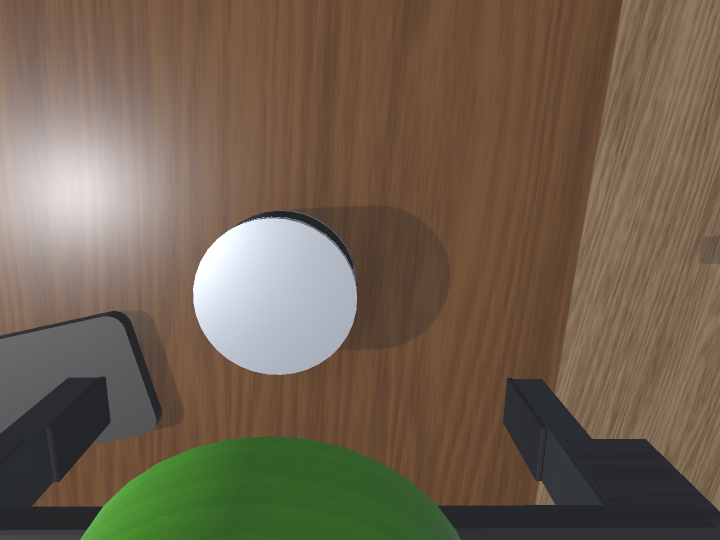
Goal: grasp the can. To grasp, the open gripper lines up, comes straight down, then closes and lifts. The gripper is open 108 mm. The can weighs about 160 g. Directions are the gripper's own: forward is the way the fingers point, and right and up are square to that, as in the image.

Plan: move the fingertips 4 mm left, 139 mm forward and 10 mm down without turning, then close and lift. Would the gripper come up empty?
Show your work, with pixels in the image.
Open fingertips: (221, 292) and (419, 294)
Their height above the table: 23 mm
Way in: a finger hits the can at (214, 311).
Answer: Yes.

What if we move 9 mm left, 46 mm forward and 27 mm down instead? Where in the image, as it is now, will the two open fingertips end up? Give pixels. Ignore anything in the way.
(147, 405) and (437, 406)

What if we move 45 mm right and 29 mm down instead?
(278, 493) and (649, 492)

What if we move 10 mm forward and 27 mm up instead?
(115, 291) and (501, 294)

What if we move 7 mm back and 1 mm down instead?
(97, 415) and (512, 415)

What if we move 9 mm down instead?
(112, 430) and (501, 430)

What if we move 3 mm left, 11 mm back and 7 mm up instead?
(75, 395) and (508, 397)

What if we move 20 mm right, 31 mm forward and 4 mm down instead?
(214, 365) and (534, 367)
